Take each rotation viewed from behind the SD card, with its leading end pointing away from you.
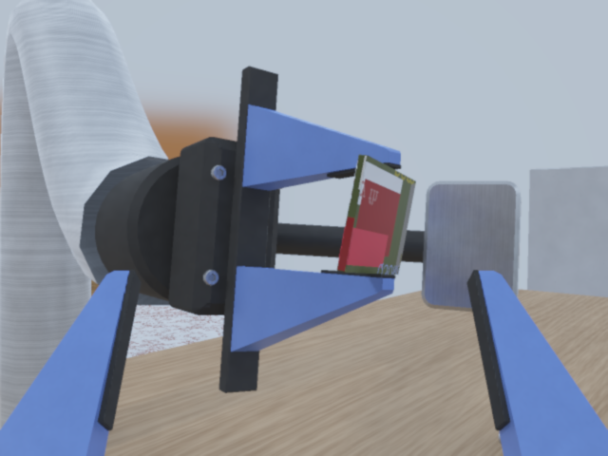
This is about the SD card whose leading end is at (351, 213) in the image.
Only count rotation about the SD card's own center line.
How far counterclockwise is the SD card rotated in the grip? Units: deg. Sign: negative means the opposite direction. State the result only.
8.2
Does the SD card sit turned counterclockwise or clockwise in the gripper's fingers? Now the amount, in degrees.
Counterclockwise, 8.2°
